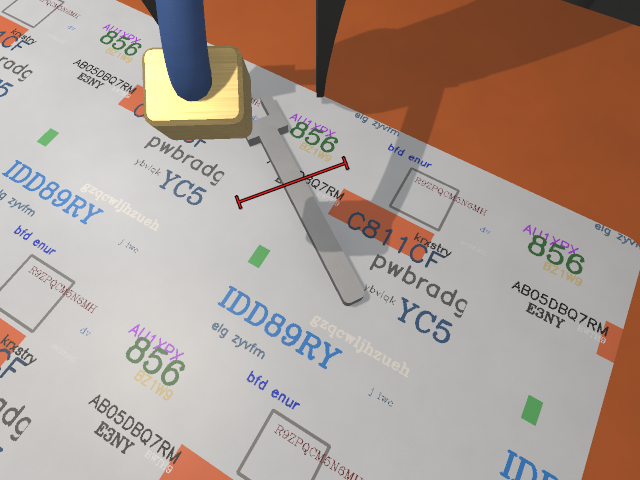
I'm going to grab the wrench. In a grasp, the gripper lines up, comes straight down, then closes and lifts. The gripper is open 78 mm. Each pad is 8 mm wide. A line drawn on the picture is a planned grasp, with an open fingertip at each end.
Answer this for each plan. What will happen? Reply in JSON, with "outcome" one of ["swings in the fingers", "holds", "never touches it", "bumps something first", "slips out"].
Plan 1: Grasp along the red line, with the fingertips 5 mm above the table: {"outcome": "holds"}
